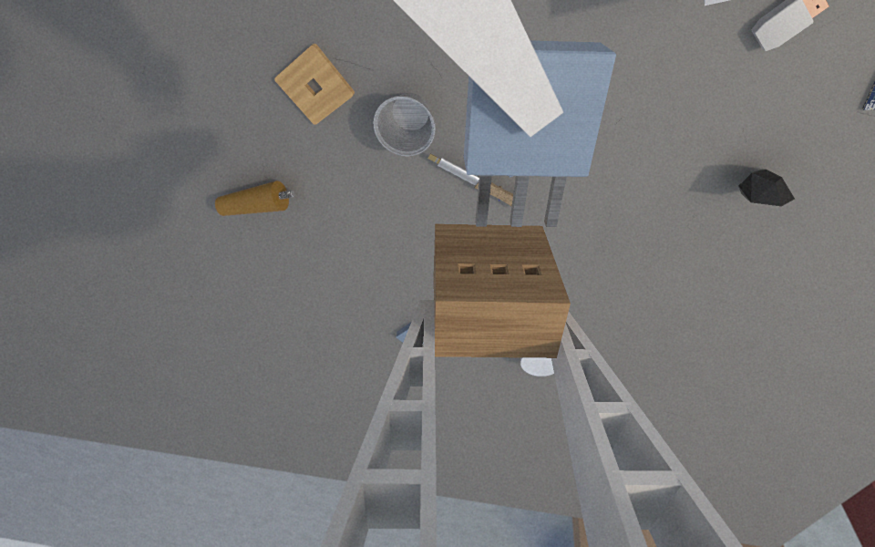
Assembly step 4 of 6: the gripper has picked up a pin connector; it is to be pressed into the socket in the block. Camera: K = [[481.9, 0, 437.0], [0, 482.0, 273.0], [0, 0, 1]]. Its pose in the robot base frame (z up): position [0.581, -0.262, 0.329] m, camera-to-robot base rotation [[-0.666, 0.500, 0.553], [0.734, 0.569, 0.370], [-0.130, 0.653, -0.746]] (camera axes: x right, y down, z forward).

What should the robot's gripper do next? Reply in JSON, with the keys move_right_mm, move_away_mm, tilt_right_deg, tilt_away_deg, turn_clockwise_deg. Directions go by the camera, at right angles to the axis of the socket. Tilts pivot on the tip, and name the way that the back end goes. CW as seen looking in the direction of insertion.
{"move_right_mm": -2.3, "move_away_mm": 0.2, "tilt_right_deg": 0, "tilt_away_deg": 0, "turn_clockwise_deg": 1}

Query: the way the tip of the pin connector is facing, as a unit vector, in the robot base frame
[0.75, 0.66, 0.09]

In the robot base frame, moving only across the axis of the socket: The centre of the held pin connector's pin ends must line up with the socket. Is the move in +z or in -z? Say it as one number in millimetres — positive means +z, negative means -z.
-0.4

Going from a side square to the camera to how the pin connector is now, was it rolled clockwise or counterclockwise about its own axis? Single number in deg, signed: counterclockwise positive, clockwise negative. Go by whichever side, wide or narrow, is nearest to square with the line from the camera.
13
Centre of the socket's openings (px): (499, 269)
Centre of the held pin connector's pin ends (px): (515, 224)
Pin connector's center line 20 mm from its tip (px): (527, 139)
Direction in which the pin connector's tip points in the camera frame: [-0.03, 0.80, 0.59]
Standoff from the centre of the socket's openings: 13.3 mm
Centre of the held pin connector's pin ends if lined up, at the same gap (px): (505, 222)
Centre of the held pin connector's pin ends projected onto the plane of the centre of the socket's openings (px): (508, 271)
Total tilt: 0 deg
